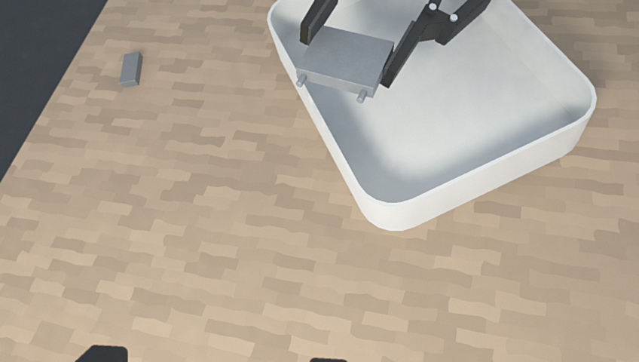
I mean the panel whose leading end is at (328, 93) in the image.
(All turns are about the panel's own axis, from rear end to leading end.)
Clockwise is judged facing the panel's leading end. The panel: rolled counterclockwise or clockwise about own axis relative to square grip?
counterclockwise
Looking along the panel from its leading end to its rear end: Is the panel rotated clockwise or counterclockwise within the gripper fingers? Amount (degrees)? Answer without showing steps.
13° counterclockwise
